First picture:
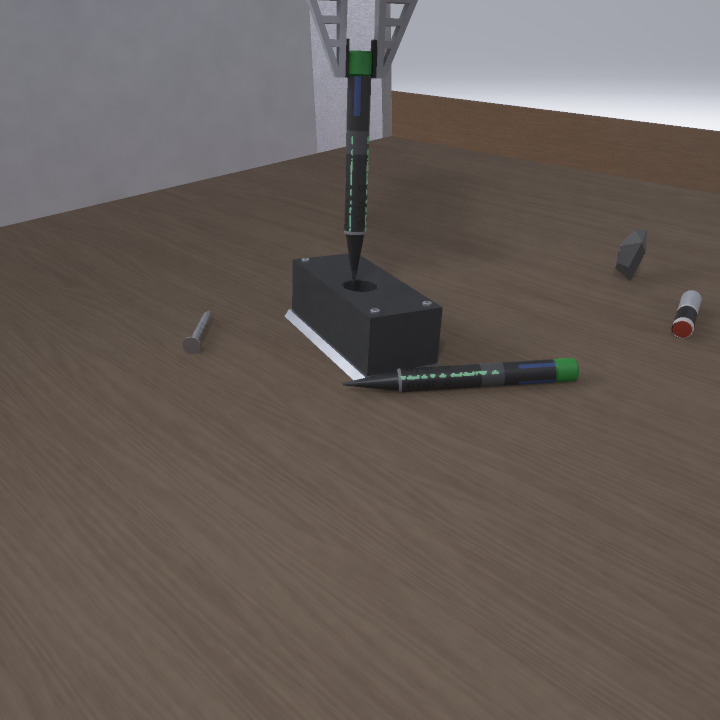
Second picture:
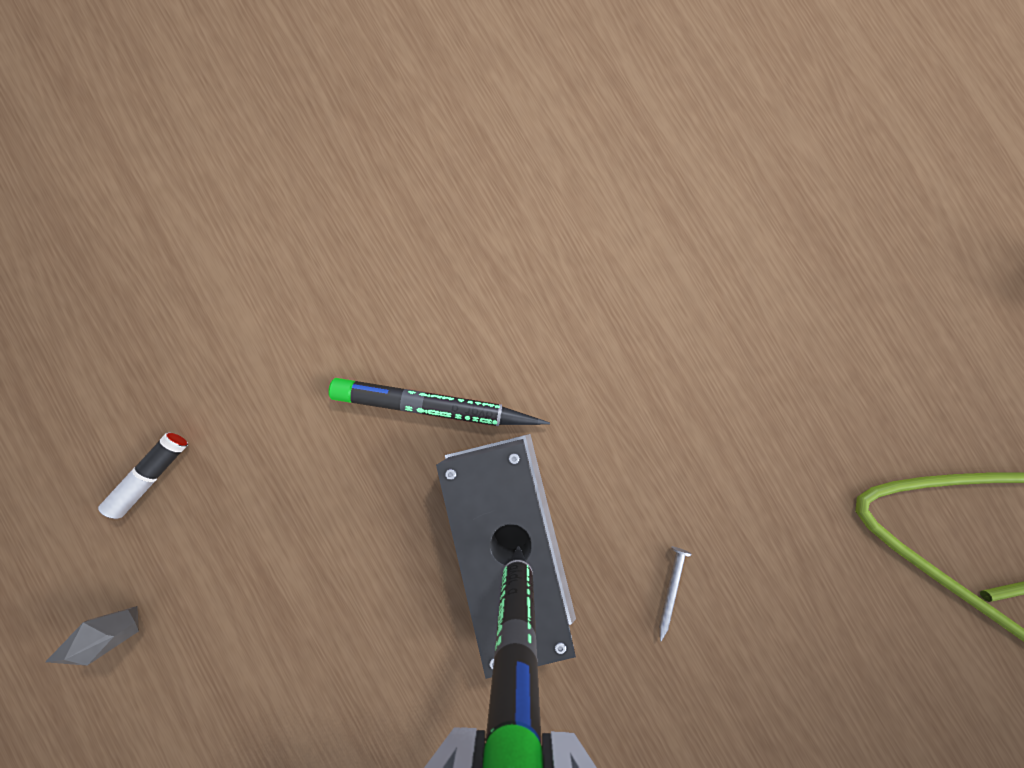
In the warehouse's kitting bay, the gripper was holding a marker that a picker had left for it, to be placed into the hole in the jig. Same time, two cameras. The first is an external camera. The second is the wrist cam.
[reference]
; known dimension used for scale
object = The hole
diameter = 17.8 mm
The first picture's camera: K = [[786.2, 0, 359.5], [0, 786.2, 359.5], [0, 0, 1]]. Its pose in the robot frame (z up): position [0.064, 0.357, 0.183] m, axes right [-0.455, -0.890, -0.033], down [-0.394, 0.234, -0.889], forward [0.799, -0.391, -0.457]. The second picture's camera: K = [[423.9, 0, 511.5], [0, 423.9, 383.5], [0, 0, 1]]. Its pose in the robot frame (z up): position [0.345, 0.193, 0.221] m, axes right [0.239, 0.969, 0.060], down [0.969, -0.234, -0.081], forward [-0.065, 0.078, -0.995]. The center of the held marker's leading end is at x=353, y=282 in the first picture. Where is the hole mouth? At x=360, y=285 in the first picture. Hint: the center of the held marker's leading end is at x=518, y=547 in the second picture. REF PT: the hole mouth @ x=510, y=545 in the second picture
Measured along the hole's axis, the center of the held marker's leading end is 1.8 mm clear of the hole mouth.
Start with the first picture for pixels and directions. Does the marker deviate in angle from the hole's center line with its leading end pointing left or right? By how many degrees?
1 degree right

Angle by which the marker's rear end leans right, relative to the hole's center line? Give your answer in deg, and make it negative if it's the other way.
-1

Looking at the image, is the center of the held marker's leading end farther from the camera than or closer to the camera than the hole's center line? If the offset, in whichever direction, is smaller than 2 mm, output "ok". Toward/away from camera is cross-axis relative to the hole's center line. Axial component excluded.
ok

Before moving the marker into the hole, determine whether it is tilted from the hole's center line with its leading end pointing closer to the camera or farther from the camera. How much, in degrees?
4 degrees closer

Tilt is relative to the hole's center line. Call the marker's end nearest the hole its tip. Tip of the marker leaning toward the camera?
Yes
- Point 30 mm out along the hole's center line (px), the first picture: x=362, y=228
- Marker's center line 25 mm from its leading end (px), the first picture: x=355, y=234
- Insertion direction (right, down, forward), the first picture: [-0.05, 0.91, 0.42]
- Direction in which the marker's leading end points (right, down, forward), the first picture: [-0.03, 0.93, 0.36]
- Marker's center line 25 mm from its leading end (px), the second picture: x=517, y=574
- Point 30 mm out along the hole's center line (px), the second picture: x=508, y=571
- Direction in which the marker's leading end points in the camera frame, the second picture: [0.03, -0.01, 1.00]
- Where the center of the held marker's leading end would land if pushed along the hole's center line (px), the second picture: x=518, y=546
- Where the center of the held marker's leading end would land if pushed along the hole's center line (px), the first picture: x=353, y=285

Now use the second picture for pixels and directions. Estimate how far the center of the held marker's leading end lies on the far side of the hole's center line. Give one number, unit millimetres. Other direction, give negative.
0.1

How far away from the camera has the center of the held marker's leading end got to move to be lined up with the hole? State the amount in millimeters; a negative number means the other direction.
-0.1
